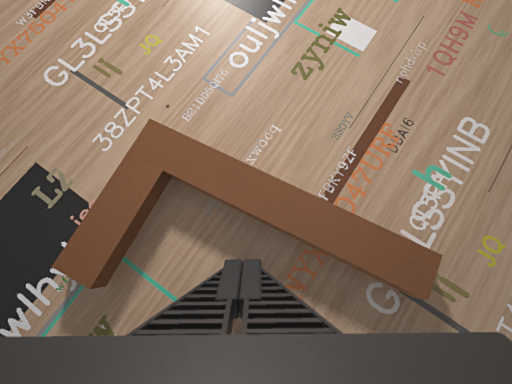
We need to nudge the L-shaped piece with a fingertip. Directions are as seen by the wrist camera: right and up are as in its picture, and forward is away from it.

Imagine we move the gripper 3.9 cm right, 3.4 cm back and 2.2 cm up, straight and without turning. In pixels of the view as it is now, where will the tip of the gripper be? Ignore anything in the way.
[354, 231]

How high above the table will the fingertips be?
4.5 cm

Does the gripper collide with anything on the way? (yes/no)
no
